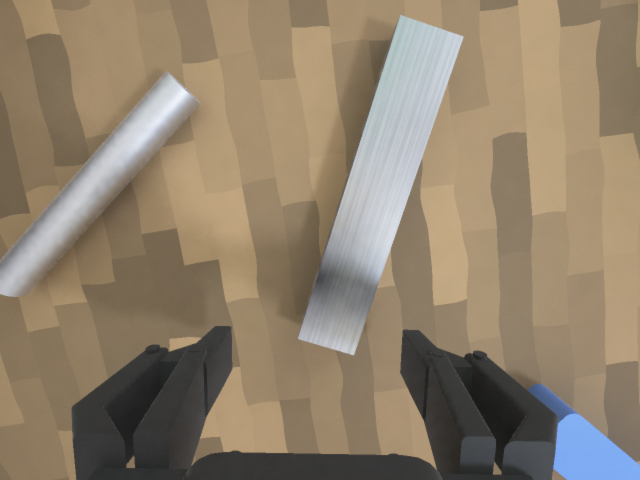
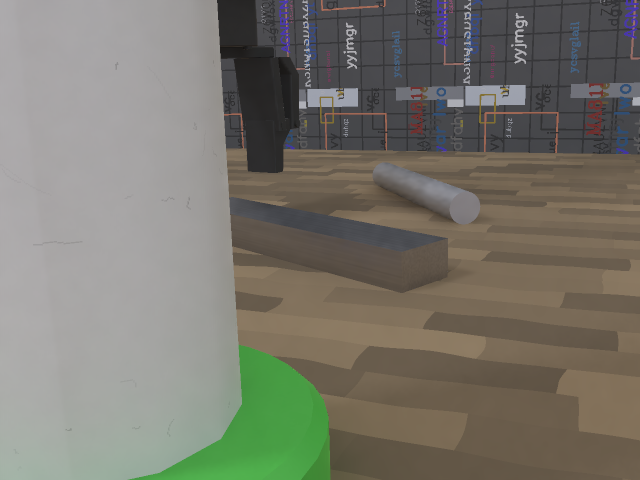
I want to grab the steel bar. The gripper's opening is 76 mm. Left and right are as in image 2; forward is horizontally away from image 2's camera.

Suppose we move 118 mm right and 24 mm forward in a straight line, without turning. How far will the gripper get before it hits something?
All the way
